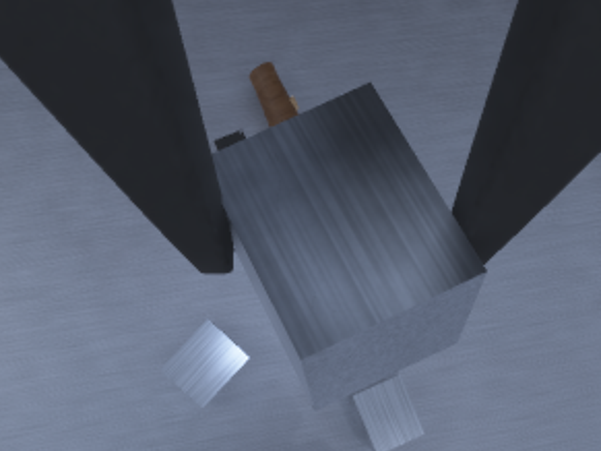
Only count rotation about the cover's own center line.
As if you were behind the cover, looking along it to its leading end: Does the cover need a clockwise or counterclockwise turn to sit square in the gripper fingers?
clockwise
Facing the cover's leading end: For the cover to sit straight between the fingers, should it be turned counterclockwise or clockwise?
counterclockwise
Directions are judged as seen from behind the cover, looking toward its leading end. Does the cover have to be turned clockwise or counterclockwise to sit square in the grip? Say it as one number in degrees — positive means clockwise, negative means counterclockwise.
26
